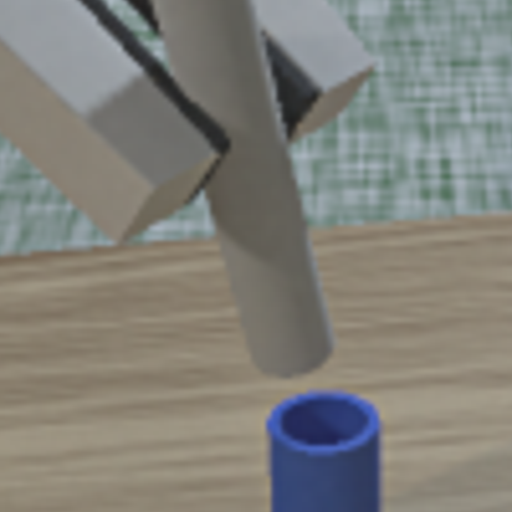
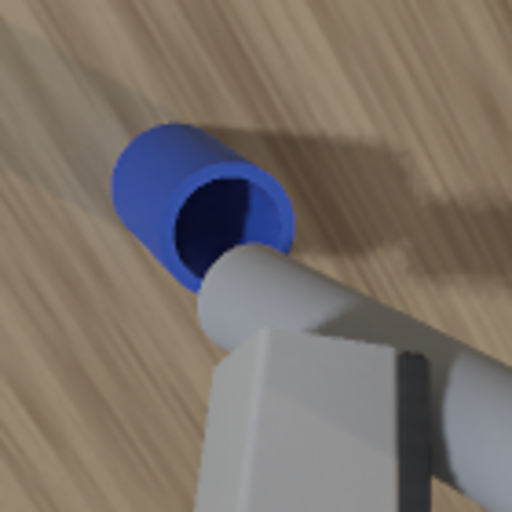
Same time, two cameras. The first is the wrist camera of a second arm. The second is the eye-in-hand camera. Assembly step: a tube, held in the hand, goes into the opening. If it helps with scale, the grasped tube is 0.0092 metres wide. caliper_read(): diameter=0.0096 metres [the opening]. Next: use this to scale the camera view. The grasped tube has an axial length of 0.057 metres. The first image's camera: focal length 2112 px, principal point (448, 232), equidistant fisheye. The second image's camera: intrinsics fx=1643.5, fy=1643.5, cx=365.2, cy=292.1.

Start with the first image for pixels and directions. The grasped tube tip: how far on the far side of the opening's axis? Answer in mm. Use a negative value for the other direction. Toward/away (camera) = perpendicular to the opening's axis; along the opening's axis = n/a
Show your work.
The first image: leading end at (292, 347), opening at (323, 421)
The second image: leading end at (246, 297), opening at (227, 231)
Let g be the gap along the axis, d the offset away from the first image's camera, and s the offset to the right in the first image
s ≈ -3.0 mm
In the first image it looks 8.0 mm out along the axis: 0.84 g + 0.54 d = 8.0
In the second image it looks 3.2 mm across the axis (down is positive): 0.92 d - 0.39 s = 3.2
Solving: g = 8.1 mm, d = 2.2 mm
Answer: 2.2

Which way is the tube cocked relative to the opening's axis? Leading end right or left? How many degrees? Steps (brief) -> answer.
Leading end at (292, 347)
30 mm back along its center line: (235, 127)
If it were straight, that would be at (280, 89)
The difference has a component of 46.0 px left
At about 10.11 px/mm, that's 46.0 / 10.11 = 4.5 mm
Its tail end leans asin(4.5 / 30) = 9° that way, so its leading end points right
Answer: right, 9 deg

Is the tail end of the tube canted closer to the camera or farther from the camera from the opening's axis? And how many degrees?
closer, 12 deg

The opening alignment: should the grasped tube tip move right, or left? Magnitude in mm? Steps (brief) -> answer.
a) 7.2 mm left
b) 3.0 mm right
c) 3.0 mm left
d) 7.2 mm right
Leading end at (292, 347), opening at (323, 421)
Gap along the axis ≈ 8.1 mm
Pushed straight in, it lands at (295, 411)
Its miss has a component of 27.4 px left
Scale that way ≈ 9.24 px/mm
Offset = 27.4 / 9.24 = 3.0 mm
Answer: b
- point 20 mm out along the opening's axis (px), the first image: (316, 258)
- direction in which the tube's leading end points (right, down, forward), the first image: [0.14, 0.75, 0.65]
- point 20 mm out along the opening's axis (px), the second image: (300, 292)
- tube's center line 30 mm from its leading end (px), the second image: (474, 422)
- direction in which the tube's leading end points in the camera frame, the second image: [-0.58, -0.28, 0.77]
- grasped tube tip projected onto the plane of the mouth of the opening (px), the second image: (219, 272)
